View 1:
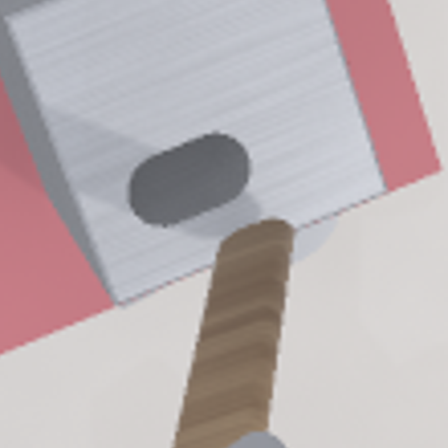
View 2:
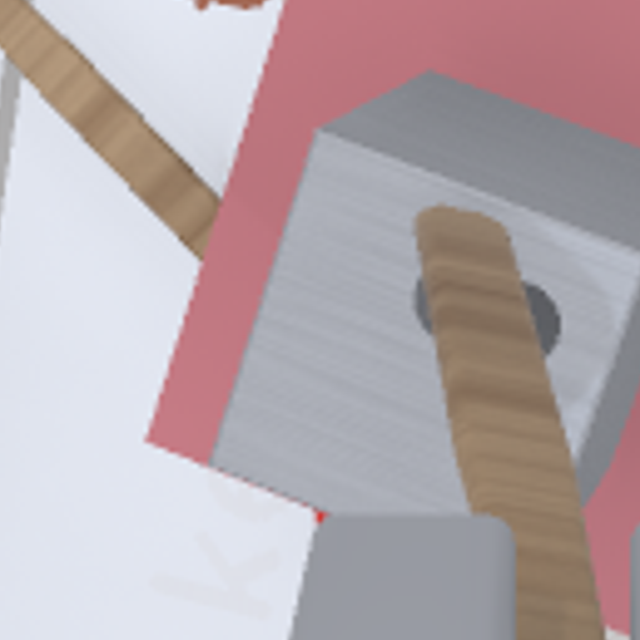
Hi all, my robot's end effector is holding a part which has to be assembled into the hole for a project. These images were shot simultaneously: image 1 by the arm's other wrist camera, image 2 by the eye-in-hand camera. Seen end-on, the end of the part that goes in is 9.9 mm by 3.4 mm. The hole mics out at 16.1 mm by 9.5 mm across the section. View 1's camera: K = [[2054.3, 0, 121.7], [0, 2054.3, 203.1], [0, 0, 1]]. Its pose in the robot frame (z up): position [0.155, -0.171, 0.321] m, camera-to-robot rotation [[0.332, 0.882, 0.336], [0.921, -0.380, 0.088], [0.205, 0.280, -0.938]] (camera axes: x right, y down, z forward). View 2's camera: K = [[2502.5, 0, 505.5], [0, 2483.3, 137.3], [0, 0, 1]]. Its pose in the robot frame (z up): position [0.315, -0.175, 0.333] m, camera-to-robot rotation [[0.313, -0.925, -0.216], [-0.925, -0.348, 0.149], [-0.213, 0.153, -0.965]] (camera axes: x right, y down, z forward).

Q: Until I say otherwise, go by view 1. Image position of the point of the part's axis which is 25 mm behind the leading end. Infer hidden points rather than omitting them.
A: (243, 309)
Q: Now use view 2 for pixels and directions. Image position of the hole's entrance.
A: (486, 313)
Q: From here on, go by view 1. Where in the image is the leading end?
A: (258, 229)
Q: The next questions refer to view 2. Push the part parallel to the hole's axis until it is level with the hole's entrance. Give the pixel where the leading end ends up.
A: (462, 214)
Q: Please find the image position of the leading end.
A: (458, 217)
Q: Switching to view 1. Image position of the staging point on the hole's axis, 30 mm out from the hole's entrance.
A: (253, 253)
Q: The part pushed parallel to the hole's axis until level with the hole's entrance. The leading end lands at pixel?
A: (255, 226)
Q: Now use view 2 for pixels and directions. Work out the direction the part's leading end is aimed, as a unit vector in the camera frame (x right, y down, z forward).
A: [-0.09, -0.30, 0.95]
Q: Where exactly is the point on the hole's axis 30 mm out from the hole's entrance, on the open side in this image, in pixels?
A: (415, 384)
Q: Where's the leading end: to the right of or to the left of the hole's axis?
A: Left
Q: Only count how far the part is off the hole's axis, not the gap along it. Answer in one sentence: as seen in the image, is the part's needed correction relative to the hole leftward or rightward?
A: Its needed correction is rightward.
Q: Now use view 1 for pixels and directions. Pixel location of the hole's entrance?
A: (189, 180)
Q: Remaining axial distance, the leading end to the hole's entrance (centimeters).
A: 0.2 cm
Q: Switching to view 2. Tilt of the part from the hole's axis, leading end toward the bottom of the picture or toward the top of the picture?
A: Up
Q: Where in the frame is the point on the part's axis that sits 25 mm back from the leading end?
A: (478, 305)
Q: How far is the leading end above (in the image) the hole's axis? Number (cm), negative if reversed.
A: 1.0
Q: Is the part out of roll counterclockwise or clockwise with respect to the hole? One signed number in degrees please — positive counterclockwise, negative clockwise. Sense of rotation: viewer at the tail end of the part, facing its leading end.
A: 4
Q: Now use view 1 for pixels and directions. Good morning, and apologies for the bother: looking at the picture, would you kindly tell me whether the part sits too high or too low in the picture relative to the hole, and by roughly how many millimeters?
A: Too low, by 7 mm
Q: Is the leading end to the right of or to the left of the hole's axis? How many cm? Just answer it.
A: Right, 0.9 cm
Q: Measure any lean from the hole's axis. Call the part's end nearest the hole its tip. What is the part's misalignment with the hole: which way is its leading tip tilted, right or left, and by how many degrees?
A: Right, 19 degrees
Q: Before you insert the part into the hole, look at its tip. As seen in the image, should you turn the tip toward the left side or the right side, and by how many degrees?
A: The left side, 19 degrees
